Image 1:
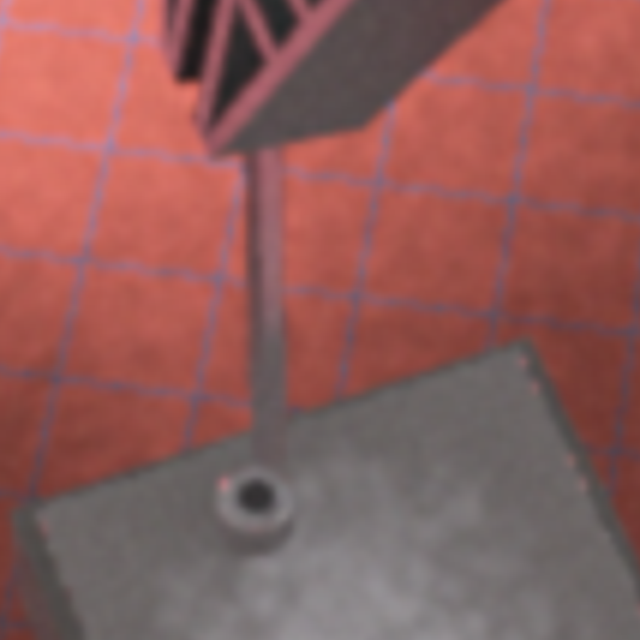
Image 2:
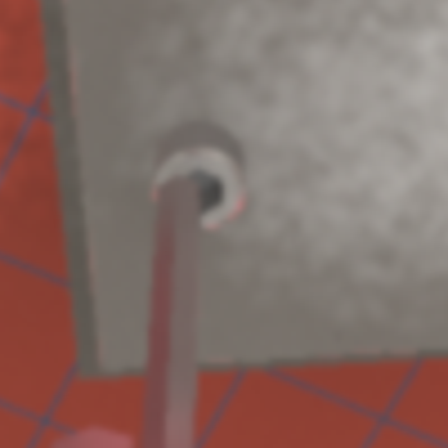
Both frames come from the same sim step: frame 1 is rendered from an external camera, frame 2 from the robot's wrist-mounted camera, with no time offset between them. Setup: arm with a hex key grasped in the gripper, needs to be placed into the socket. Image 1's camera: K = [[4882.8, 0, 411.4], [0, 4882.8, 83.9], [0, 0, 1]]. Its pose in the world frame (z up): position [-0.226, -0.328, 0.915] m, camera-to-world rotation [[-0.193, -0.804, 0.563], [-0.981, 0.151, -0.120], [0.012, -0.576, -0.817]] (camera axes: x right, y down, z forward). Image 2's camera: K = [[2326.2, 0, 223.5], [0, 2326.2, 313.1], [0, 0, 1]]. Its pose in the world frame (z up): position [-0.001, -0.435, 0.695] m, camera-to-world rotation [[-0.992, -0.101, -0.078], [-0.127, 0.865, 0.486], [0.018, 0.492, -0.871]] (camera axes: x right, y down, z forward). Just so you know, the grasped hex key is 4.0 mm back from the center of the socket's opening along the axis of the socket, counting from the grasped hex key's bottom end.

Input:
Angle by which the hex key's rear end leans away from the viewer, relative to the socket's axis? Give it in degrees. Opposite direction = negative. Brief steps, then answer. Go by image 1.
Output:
Tip at (269, 453)
30 mm back along its center line: (265, 259)
If it were straight, that would be at (265, 265)
The difference has a component of 6.6 px away from the viewer
At about 10.19 px/mm, that's 6.6 / 10.19 = 0.6 mm
Its rear end leans asin(0.6 / 30) = 1° that way, so its tip points toward the viewer
So: 1
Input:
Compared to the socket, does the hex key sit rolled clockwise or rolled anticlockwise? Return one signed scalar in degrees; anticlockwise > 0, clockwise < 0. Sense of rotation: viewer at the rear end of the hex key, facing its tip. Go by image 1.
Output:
0
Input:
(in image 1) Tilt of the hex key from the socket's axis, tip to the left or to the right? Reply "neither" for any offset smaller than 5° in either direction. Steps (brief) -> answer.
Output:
Tip at (269, 453)
30 mm back along its center line: (265, 259)
If it were straight, that would be at (265, 265)
The difference has a component of 0.3 px to the right
At about 12.16 px/mm, that's 0.3 / 12.16 = 0.0 mm
Its rear end leans asin(0.0 / 30) = 0° that way
So: neither
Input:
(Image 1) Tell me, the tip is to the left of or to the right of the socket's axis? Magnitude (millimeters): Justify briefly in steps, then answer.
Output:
Tip at (269, 453), socket at (255, 496)
Gap along the axis ≈ 4.0 mm
Pushed straight in, it lands at (270, 476)
Its miss has a component of 15.5 px to the right
Scale that way ≈ 11.4 px/mm
Offset = 15.5 / 11.4 = 1.4 mm
So: Right, 1.4 mm
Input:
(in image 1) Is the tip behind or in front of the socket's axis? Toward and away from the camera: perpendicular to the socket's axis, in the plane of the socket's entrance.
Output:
Behind
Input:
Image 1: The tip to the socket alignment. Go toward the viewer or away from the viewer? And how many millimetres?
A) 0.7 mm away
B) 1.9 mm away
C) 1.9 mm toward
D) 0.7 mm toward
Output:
C
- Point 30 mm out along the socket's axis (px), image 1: (250, 312)
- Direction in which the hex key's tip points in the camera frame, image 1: [-0.01, 0.59, 0.80]
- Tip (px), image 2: (179, 194)
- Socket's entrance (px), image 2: (200, 191)
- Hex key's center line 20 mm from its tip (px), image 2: (173, 334)
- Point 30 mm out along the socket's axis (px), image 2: (204, 411)
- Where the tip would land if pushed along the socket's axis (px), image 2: (179, 169)
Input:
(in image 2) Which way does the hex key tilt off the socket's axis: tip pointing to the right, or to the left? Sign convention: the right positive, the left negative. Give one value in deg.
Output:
1
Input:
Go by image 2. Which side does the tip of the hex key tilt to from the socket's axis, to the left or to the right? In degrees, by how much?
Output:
Right, 1°
